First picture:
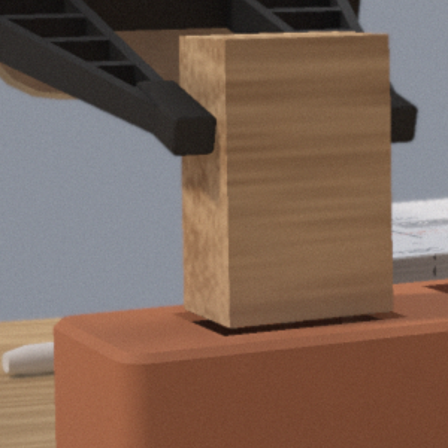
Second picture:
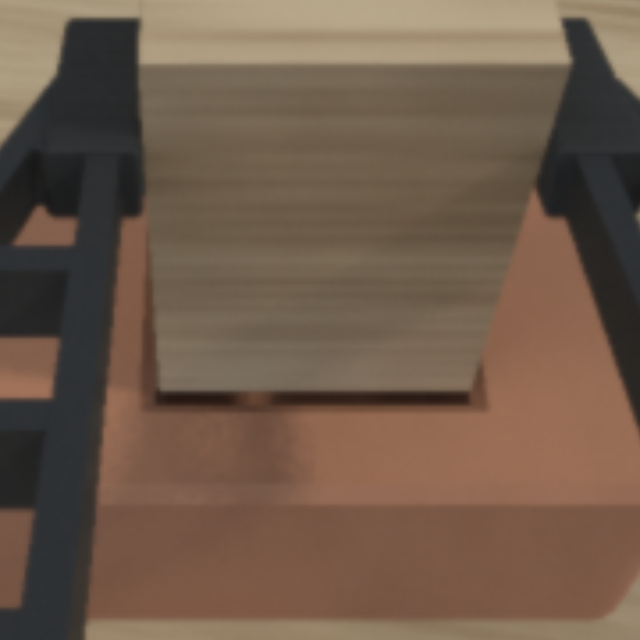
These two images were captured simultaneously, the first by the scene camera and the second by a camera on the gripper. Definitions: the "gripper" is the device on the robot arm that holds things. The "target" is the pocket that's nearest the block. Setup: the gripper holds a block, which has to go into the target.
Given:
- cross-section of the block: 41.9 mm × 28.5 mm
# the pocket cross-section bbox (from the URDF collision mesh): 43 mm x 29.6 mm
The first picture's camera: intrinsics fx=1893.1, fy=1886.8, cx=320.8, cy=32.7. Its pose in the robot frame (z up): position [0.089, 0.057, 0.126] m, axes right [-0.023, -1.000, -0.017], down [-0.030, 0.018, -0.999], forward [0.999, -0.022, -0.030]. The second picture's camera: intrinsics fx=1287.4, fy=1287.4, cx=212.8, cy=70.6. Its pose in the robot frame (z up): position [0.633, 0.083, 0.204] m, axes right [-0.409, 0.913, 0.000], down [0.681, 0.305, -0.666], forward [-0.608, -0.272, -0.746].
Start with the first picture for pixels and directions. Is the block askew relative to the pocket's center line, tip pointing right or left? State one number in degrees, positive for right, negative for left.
0
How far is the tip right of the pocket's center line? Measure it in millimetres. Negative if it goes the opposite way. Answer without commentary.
-0.1
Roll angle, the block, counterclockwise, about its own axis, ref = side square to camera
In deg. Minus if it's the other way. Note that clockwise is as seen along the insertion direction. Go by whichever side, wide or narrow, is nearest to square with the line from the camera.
24
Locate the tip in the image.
(287, 310)
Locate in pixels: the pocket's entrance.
(288, 315)
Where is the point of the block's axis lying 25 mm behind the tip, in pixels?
(286, 206)
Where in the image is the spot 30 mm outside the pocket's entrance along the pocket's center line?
(286, 190)
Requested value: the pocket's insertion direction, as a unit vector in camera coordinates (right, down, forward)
[0.02, 1.00, 0.03]
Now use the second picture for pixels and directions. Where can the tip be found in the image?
(309, 300)
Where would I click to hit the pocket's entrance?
(308, 303)
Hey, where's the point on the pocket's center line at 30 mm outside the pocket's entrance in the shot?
(321, 176)
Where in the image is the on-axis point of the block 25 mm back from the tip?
(320, 195)
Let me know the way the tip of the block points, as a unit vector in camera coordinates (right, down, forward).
[0.00, 0.67, 0.75]
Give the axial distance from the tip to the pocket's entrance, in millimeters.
1.1
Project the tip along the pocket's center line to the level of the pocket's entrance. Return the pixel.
(309, 304)
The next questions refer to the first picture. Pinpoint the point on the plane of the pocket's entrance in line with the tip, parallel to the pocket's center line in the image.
(287, 315)
